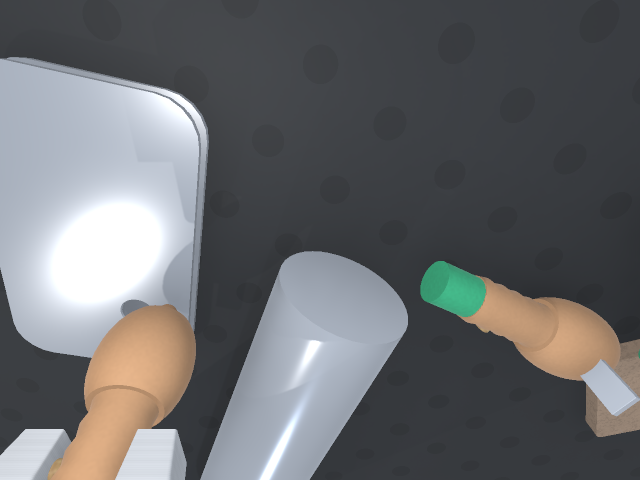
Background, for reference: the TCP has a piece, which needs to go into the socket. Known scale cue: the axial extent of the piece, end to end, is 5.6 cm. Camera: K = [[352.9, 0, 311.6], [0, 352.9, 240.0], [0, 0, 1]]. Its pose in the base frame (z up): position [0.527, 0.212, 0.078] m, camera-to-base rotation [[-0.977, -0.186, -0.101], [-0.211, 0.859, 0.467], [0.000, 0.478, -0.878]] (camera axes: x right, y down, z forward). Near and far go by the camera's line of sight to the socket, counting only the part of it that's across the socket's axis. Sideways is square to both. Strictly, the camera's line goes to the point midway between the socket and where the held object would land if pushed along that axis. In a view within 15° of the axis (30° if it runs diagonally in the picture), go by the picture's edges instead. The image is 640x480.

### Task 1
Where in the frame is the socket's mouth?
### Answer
[137, 312]
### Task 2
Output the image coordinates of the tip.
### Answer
[168, 310]
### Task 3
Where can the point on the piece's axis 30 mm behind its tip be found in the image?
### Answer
[117, 428]
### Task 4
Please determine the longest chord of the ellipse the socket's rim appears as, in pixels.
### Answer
33 px
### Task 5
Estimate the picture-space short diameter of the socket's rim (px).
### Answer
23 px
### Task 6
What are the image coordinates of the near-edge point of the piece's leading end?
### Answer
[171, 305]
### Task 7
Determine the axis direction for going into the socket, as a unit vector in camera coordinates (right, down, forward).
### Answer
[0.00, -0.48, 0.88]
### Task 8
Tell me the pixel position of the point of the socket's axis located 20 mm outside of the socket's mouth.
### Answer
[95, 377]
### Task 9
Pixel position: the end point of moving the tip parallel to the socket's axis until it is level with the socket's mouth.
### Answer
[171, 305]
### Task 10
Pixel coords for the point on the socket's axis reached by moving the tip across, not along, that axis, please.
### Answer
[134, 317]
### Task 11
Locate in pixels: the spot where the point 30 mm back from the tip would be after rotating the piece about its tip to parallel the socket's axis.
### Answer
[106, 423]
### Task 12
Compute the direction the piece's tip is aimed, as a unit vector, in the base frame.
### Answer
[0.06, -0.04, -1.00]
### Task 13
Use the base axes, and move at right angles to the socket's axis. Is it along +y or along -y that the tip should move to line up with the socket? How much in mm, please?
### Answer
+y, 4.3 mm
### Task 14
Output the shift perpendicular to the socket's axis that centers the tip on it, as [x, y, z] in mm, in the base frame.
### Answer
[8.3, 4.3, 0.0]
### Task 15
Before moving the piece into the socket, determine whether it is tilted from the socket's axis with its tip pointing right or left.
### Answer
Left
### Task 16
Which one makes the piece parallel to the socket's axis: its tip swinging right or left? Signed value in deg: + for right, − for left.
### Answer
4
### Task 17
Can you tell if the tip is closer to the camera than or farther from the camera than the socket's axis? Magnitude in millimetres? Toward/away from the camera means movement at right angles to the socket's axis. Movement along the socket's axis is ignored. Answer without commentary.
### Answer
Closer, 7.1 mm
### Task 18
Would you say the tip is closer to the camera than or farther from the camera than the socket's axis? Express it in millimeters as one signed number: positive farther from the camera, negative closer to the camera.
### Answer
-7.1
